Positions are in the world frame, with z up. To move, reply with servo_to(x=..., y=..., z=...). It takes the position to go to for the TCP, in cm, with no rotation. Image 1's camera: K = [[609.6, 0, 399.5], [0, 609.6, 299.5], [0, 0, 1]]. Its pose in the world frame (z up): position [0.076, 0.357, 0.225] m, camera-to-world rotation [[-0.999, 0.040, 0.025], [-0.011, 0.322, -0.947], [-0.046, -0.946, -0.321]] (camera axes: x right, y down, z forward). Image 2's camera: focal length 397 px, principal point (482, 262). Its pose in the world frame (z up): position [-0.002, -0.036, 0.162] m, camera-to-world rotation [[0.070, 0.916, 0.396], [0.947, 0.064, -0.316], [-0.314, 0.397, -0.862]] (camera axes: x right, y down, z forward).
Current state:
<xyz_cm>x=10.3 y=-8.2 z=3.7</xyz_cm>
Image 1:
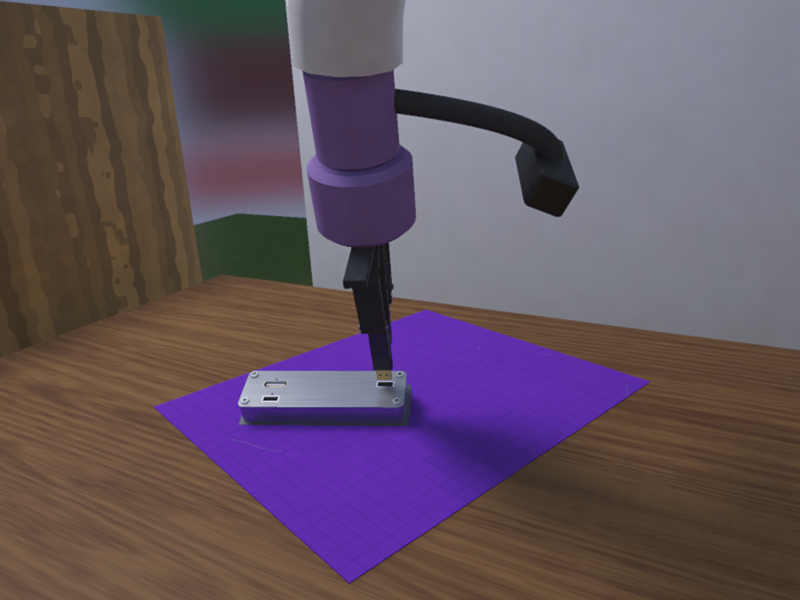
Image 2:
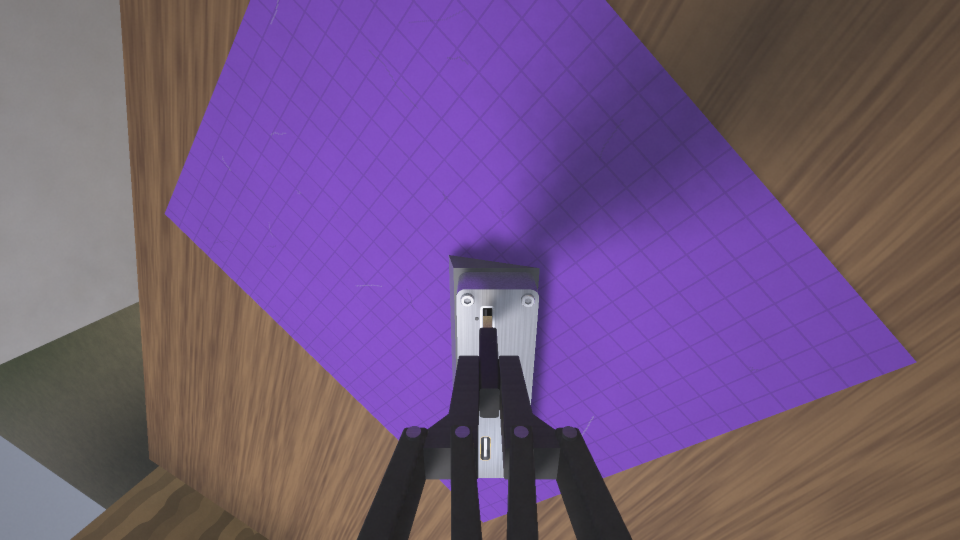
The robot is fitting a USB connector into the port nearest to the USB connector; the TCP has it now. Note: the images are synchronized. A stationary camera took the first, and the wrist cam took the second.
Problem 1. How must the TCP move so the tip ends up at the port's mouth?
servo_to(x=10.3, y=-8.4, z=3.1)

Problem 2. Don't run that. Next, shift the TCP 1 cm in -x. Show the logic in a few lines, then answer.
Now at x=10.3 y=-8.2 z=3.7
Move by x=-1.0 y=0.0 z=0.0
x: 10.3 - 1.0 = 9.3
y: -8.2 + 0.0 = -8.2
z: 3.7 + 0.0 = 3.7
So: servo_to(x=9.3, y=-8.2, z=3.7)
